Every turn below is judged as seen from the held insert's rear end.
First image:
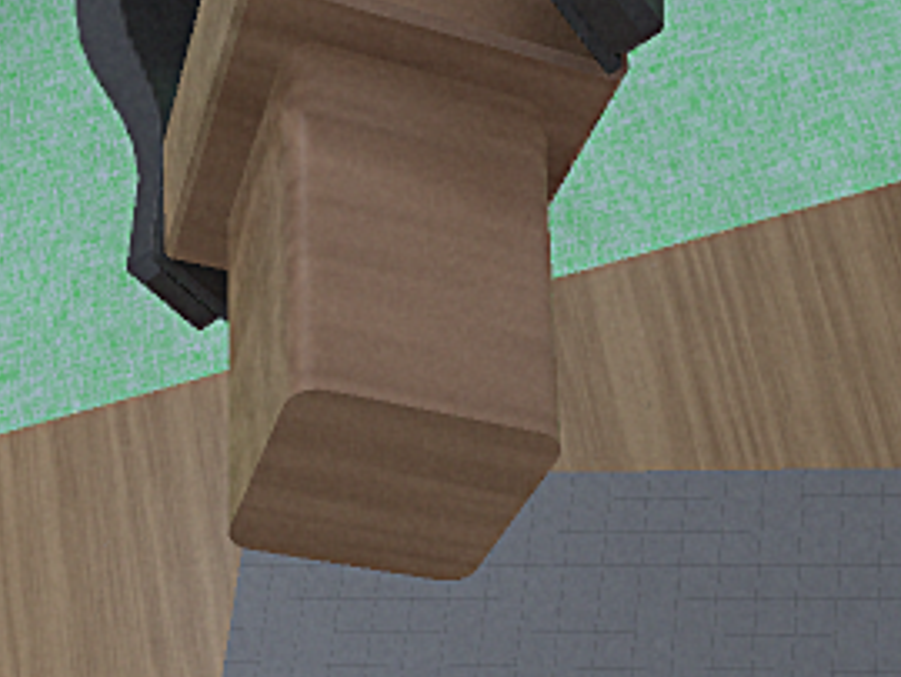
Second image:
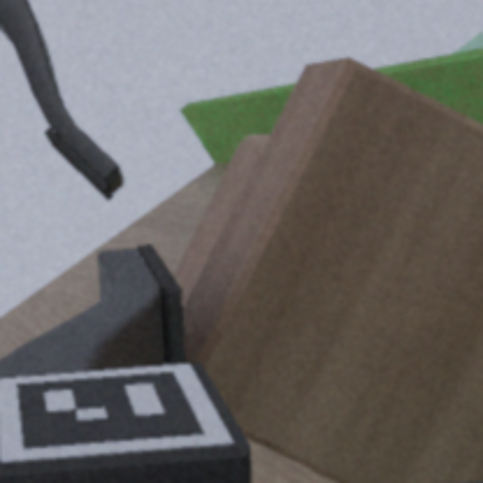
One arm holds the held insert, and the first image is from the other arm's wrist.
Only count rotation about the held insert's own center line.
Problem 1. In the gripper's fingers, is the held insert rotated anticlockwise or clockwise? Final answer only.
Clockwise
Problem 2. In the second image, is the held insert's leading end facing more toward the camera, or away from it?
Away
